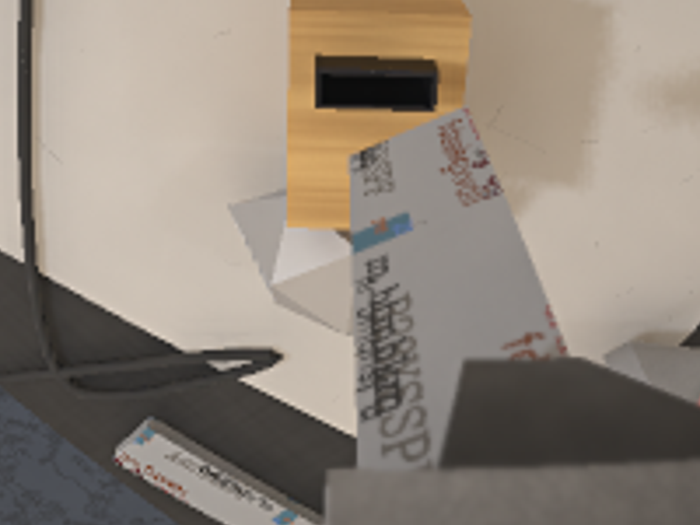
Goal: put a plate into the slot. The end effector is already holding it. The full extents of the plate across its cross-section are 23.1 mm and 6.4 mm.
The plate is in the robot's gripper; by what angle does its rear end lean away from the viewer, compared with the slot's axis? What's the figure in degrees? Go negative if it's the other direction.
-3.2
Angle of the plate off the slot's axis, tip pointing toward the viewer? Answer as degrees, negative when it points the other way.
-3.2
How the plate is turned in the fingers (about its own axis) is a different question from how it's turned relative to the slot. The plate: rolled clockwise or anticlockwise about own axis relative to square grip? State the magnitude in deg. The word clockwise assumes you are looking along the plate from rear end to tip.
anticlockwise, 27.2°
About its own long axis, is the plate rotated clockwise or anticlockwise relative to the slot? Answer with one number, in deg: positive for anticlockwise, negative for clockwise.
27.2
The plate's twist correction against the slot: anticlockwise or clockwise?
The twist correction is clockwise.
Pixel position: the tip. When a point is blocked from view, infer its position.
(414, 145)
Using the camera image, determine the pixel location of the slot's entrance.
(376, 90)
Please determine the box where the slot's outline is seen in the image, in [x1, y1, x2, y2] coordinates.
[320, 74, 433, 107]
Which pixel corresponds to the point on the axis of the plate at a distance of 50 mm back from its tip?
(445, 289)
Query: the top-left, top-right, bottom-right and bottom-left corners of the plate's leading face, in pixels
(348, 155), (466, 105), (479, 135), (363, 185)
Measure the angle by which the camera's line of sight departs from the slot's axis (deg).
21.1°
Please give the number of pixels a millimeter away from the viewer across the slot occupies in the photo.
4.5
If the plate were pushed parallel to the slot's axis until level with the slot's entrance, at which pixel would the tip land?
(402, 91)
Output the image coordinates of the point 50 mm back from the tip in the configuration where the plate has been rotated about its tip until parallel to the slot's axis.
(448, 307)
